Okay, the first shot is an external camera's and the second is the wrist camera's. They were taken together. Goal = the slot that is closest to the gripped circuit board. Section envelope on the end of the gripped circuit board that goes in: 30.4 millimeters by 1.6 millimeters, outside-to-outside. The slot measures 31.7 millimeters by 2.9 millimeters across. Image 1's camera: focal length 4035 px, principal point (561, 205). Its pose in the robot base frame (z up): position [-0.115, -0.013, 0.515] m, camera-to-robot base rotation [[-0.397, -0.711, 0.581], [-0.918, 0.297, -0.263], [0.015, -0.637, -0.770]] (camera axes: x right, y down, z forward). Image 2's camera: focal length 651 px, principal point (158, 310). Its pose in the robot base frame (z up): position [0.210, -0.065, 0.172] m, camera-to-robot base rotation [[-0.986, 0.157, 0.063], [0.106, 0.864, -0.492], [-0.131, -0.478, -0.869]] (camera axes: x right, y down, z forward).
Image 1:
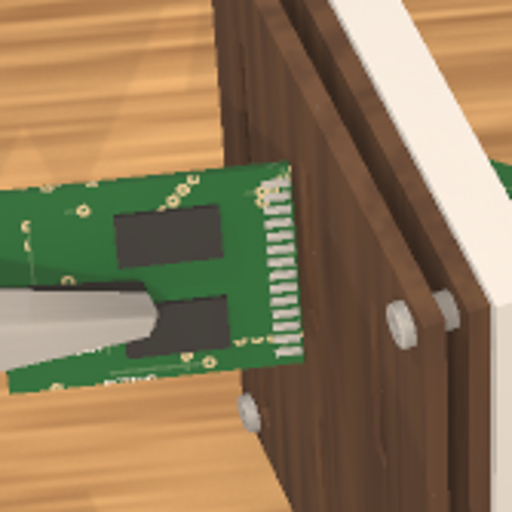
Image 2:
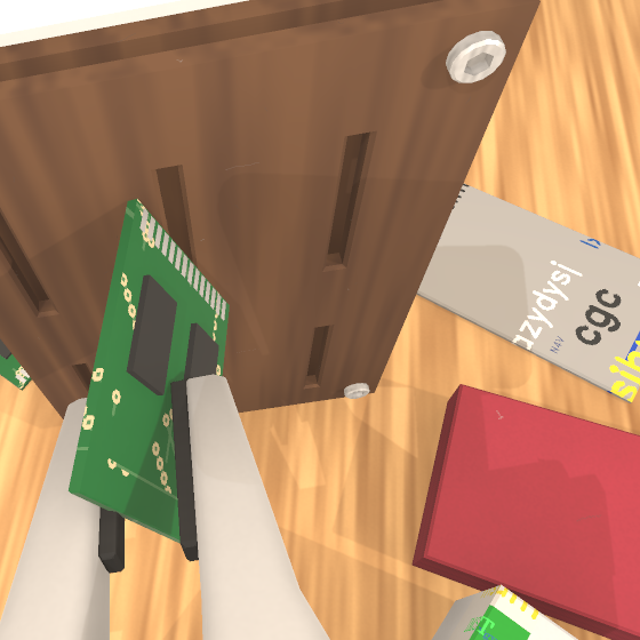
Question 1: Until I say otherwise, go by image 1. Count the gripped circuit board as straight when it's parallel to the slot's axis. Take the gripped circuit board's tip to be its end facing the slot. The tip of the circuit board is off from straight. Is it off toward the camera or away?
toward
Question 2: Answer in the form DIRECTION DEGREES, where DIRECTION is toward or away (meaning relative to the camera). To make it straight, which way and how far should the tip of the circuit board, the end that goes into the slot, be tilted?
away 8
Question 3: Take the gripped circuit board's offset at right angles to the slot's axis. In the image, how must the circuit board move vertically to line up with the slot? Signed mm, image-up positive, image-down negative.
+1.7 mm
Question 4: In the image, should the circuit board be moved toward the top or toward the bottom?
Top
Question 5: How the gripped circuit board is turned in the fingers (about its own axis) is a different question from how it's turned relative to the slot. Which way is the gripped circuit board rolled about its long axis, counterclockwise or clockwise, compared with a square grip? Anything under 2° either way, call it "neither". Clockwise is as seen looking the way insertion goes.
Counterclockwise
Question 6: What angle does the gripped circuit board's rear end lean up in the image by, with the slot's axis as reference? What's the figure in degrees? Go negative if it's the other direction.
12
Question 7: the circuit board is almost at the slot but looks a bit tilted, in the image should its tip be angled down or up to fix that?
its tip should be angled up.
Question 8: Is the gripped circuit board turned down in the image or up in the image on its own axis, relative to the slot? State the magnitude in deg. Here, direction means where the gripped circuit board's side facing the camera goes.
Up, 22°
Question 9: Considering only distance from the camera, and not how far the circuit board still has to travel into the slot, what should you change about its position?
Move it closer to the camera
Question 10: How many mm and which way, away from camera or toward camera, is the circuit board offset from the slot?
1.8 mm away from the camera.
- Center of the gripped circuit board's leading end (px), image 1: (297, 262)
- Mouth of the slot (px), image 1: (309, 246)
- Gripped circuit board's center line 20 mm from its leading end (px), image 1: (150, 278)
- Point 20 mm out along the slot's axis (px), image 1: (169, 290)
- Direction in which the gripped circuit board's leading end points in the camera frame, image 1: [0.99, -0.10, 0.13]
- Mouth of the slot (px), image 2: (179, 239)
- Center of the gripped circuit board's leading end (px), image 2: (184, 257)
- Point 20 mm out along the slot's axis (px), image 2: (197, 356)
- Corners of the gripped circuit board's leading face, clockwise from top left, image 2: (127, 199), (137, 197), (229, 304), (221, 305)
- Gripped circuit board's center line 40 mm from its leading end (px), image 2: (145, 521)
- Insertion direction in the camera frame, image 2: [-0.11, -0.86, 0.49]
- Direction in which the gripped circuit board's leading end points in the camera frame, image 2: [0.14, -0.87, 0.48]
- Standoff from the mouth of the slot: 1.8 mm
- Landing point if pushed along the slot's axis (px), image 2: (182, 248)
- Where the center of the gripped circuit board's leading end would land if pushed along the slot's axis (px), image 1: (310, 258)
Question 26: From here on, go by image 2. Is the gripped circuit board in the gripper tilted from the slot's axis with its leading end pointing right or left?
Right
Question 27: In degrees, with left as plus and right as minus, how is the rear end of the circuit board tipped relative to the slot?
+14°
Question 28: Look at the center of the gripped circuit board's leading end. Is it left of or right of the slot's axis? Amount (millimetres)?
Right, 0.3 mm
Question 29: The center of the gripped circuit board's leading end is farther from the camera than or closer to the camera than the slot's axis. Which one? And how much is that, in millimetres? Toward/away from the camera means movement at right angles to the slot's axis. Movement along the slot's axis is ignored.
Farther, 2.4 mm
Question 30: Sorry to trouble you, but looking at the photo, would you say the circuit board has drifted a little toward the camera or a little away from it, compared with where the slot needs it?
away
